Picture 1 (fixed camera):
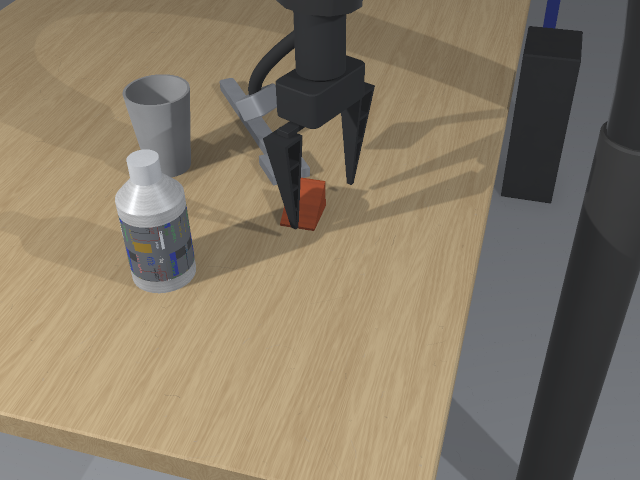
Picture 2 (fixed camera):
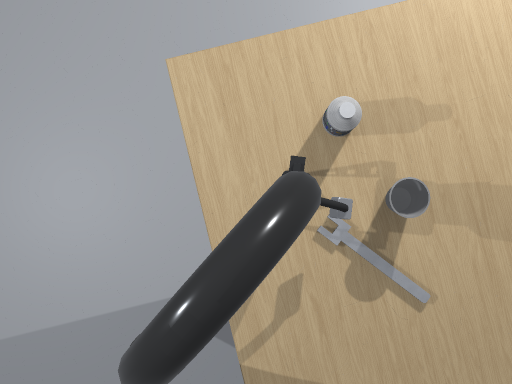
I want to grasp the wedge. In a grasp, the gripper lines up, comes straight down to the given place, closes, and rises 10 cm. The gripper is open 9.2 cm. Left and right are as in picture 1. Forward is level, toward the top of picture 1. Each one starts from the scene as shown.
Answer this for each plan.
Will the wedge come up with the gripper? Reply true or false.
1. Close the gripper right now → false
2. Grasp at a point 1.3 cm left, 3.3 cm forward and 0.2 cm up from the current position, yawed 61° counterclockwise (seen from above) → false
